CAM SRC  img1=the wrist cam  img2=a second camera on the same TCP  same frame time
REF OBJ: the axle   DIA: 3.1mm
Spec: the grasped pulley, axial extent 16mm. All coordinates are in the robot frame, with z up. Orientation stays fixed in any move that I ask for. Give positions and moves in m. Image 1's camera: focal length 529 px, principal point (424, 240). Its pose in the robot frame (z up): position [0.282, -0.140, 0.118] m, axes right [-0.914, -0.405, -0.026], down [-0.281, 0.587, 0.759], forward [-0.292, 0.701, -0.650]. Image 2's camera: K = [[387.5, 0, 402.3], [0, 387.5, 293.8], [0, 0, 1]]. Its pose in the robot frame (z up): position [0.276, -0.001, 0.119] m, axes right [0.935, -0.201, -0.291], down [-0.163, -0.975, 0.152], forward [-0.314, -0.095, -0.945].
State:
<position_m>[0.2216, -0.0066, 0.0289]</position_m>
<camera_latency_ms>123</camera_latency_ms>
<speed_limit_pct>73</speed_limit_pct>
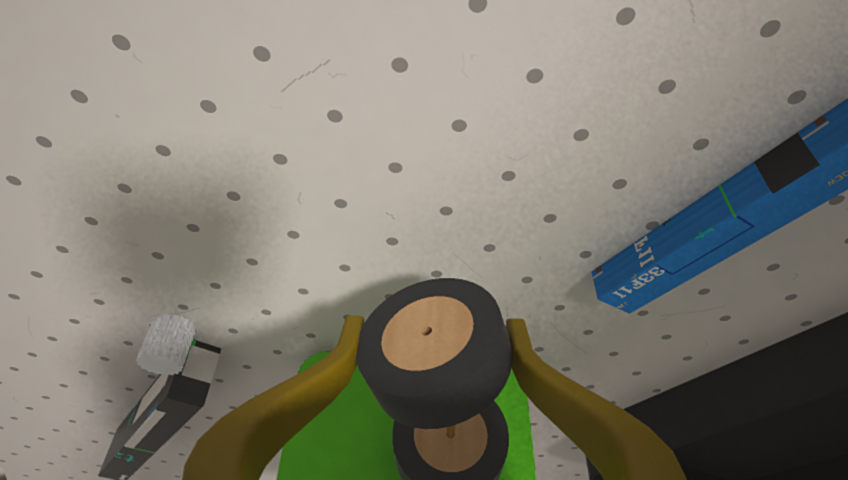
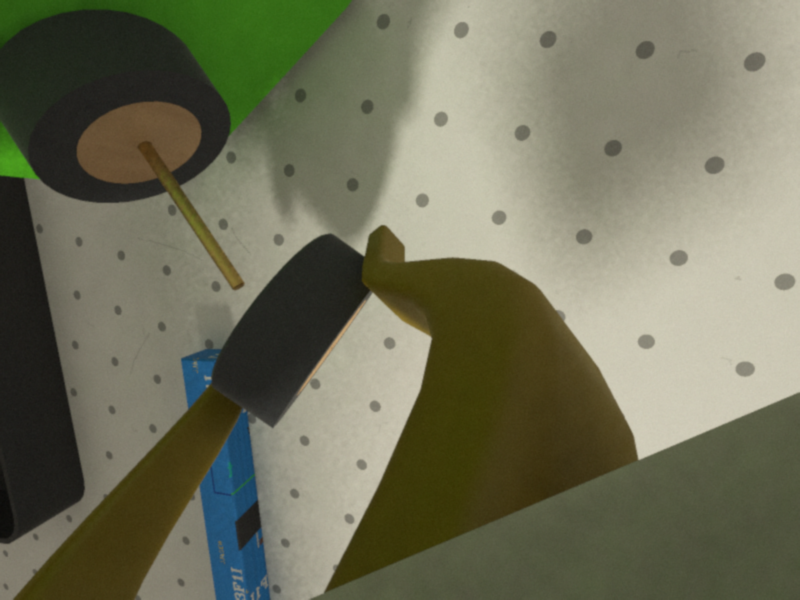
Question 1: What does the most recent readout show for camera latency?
123 ms

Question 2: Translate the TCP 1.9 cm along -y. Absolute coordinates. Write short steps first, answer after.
Now at [0.2216, -0.0066, 0.0289]
Move by [0.0000, -0.0190, 0.0000]
x: 0.2216 + 0.0000 = 0.2216
y: -0.0066 - 0.0190 = -0.0256
z: 0.0289 + 0.0000 = 0.0289
So: [0.2216, -0.0256, 0.0289]
